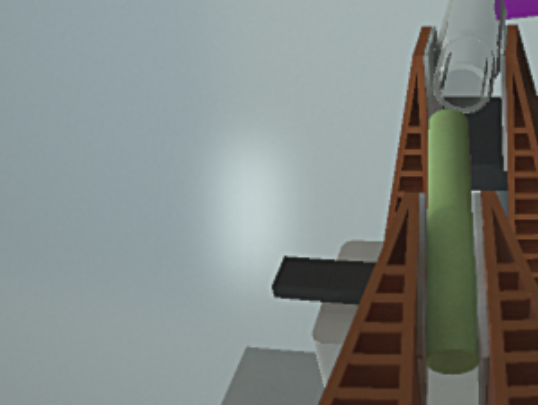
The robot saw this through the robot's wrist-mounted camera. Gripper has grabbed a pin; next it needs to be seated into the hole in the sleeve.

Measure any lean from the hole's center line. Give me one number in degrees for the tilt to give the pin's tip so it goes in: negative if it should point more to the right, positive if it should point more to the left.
-8°

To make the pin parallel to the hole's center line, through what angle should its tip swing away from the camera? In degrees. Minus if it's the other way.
+9

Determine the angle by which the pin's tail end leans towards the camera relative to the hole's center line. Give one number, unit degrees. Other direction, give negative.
-9

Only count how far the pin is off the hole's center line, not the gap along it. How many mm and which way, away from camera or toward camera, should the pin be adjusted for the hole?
2.1 mm away from the camera.

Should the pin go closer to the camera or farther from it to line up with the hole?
Farther
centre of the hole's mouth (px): [462, 88]
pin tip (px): [448, 123]
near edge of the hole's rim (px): [466, 69]
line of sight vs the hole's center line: 30°
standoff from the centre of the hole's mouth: 19.0 mm
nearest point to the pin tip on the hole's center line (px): [454, 133]
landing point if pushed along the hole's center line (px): [457, 79]
